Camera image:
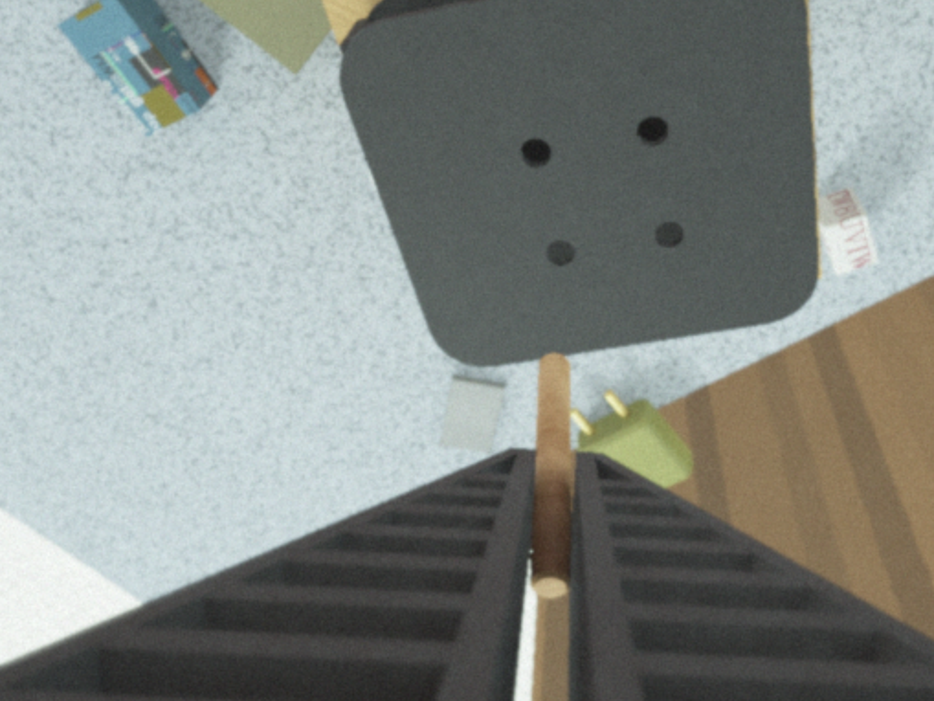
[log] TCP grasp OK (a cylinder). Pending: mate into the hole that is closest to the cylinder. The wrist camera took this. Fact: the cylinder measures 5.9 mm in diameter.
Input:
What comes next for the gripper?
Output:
Move the cylinder 1 mm further from the camera. Then slide it straight in.
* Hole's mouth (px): [560, 253]
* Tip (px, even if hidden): [554, 363]
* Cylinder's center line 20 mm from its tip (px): [553, 440]
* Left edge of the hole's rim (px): [545, 252]
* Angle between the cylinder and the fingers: 29°
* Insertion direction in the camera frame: [0.00, -0.59, 0.81]
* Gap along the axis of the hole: 41 mm
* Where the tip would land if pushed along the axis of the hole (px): [559, 250]
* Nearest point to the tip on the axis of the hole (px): [555, 366]
